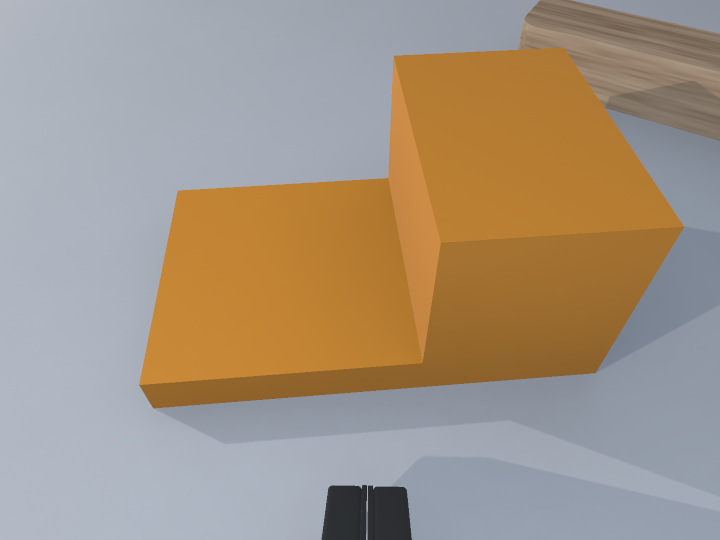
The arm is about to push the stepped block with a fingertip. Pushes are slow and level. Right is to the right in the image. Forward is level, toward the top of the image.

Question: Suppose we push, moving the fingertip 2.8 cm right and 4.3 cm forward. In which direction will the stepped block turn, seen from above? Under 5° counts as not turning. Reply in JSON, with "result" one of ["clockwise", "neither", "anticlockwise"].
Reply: {"result": "anticlockwise"}

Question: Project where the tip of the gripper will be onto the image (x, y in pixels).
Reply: (490, 310)

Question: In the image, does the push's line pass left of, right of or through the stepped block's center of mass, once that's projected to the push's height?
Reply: Right of it
